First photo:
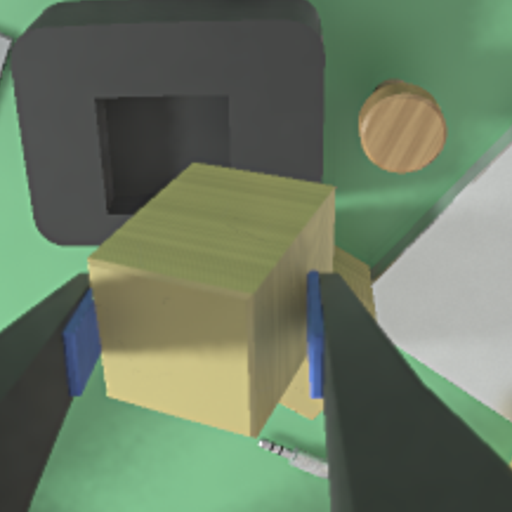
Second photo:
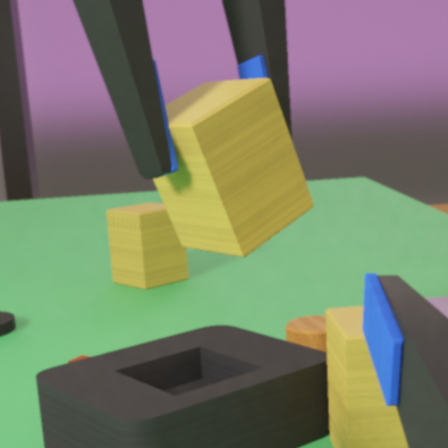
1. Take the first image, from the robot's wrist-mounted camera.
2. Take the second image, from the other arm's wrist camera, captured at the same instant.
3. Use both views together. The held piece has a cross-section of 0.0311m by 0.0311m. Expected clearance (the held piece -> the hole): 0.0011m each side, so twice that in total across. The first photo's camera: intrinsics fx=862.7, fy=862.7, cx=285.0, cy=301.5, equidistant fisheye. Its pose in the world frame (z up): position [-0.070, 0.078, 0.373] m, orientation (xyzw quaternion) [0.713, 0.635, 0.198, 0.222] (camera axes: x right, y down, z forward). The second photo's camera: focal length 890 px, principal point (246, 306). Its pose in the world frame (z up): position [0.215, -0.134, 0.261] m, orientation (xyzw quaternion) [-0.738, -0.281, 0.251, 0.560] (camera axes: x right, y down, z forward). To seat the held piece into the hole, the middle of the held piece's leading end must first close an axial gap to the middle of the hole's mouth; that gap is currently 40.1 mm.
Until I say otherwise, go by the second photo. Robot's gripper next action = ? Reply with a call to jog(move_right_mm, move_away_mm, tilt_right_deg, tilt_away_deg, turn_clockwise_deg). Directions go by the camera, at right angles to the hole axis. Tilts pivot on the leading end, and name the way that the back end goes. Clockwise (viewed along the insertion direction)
jog(-21.3, -15.2, 17, 13, 0)
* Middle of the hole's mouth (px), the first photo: (165, 157)
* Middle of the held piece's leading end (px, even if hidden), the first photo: (264, 238)
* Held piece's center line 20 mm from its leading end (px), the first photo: (225, 286)
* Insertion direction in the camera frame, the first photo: [0.00, -0.57, 0.82]
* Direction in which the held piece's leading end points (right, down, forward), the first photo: [0.36, -0.52, 0.77]
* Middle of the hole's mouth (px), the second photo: (188, 369)
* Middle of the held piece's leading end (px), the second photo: (248, 228)
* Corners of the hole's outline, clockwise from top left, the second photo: (114, 370), (200, 346), (264, 367), (175, 395)
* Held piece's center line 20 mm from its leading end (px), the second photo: (225, 171)
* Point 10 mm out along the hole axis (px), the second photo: (186, 338)
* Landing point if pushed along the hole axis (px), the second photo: (254, 350)
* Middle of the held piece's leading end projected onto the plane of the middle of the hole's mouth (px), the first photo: (268, 158)
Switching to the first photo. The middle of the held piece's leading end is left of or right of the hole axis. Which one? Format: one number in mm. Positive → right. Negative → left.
25.8
